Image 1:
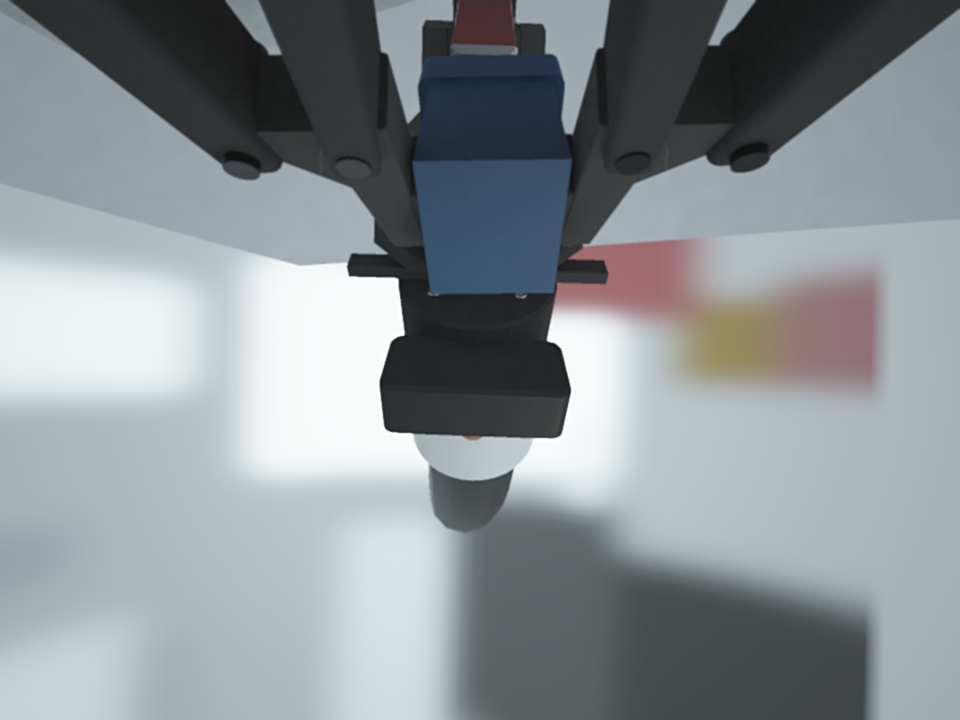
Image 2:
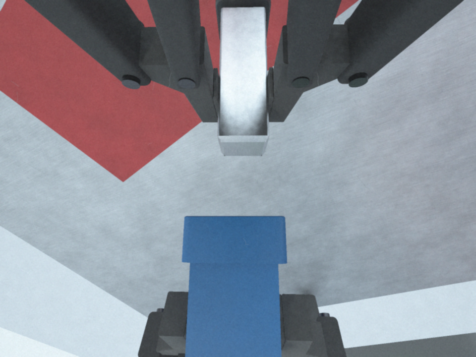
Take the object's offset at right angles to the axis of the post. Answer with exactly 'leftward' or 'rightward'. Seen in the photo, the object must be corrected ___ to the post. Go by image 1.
leftward

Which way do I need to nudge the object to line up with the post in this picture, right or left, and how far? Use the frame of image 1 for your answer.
Left, 2.0 mm

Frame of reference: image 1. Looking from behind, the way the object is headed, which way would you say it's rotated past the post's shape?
Counterclockwise.
